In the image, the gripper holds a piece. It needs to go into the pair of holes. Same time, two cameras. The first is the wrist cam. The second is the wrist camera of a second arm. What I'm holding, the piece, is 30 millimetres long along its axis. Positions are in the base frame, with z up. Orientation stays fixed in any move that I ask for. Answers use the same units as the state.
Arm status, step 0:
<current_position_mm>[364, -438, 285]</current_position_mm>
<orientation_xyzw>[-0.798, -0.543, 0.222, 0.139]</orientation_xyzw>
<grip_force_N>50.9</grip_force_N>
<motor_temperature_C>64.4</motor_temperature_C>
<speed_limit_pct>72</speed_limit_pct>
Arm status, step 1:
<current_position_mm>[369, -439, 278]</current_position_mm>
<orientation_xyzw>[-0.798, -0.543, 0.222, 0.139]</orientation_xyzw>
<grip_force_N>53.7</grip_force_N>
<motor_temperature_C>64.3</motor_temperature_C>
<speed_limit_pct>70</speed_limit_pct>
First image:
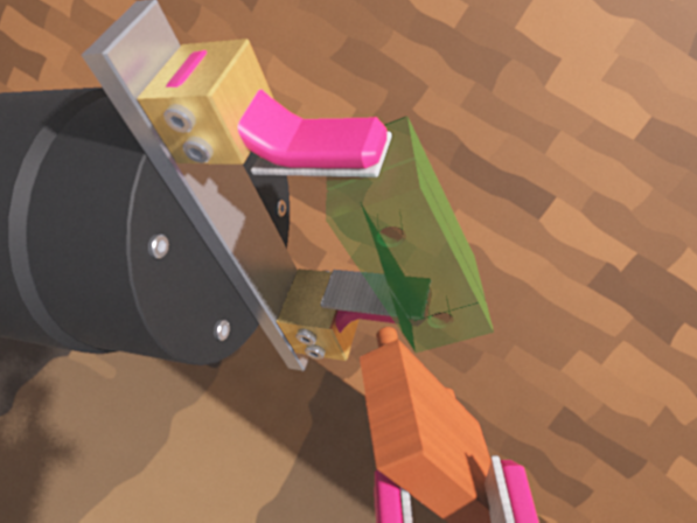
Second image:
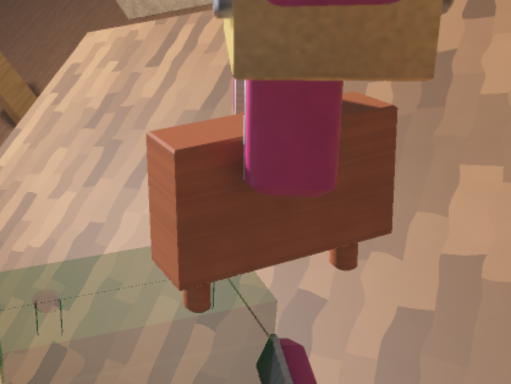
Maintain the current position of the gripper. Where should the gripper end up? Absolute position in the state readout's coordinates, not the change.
[369, -439, 278]
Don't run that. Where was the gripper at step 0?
[364, -438, 285]
